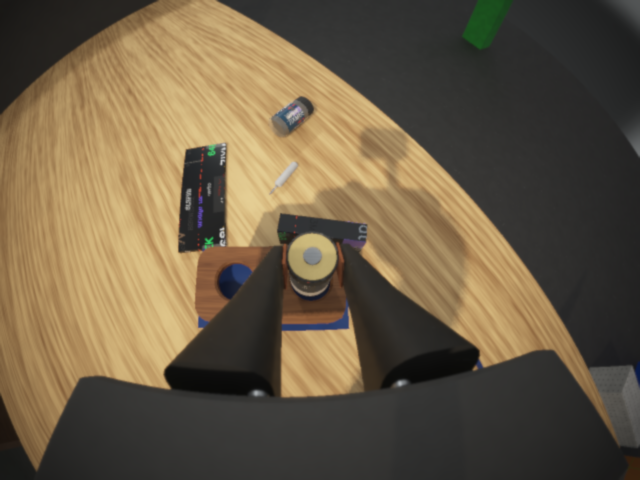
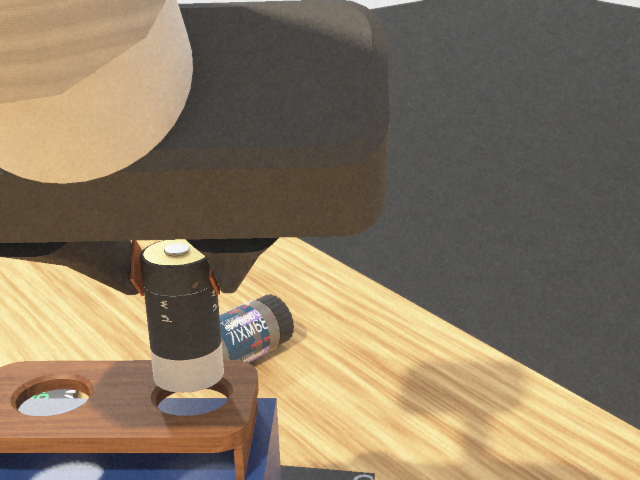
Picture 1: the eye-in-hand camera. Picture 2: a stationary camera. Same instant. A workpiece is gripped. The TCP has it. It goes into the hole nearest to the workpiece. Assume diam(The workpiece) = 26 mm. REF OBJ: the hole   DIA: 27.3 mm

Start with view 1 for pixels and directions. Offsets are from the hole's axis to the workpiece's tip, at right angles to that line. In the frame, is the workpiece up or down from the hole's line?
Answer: It's up from the line in the frame.
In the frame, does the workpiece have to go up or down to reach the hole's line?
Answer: It has to go down in the frame.
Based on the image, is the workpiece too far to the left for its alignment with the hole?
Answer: Yes
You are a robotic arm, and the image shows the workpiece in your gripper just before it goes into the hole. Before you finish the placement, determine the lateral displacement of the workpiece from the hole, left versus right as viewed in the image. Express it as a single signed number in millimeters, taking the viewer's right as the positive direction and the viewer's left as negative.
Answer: -1 mm
